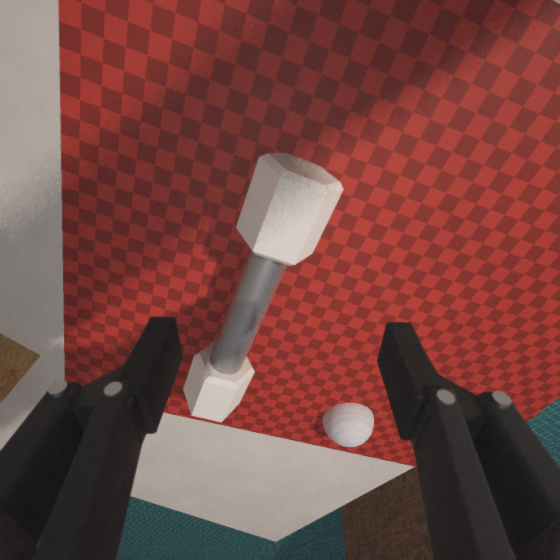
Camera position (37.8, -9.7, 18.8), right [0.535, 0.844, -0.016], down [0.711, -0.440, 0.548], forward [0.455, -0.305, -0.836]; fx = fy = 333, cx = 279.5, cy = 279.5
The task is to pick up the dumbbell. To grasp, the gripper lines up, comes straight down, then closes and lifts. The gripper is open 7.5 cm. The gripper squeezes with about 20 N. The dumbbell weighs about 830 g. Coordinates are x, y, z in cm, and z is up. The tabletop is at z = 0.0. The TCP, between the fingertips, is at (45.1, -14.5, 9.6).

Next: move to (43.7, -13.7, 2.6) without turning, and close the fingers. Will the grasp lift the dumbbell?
No.

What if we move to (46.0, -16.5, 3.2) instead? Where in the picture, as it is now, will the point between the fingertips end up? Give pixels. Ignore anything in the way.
(261, 285)

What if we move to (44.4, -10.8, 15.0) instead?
(417, 436)
